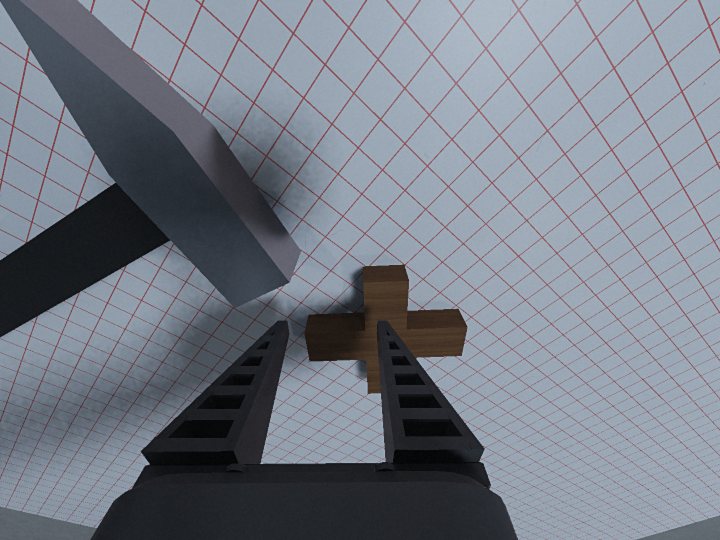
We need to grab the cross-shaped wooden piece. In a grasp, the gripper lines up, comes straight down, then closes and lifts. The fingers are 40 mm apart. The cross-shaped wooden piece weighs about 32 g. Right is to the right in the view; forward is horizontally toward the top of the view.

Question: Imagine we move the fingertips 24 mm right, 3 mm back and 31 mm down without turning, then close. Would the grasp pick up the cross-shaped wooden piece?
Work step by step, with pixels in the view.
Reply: Open fingertips: (344, 292) and (417, 292)
Their height above the table: 3 mm
Way in: clear.
The fingers overlap it by 13 mm from their tips.
Width at the pads: 22 mm
Once gripped, the pads press on it head-on.
Weight: about 32 g
Center of mass: (384, 335), 27 mm horizontally from the middle of where it's gripped
The pads can hold that.
Answer: Yes.

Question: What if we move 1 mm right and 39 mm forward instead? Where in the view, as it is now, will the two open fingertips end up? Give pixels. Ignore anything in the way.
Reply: (277, 250) and (382, 250)
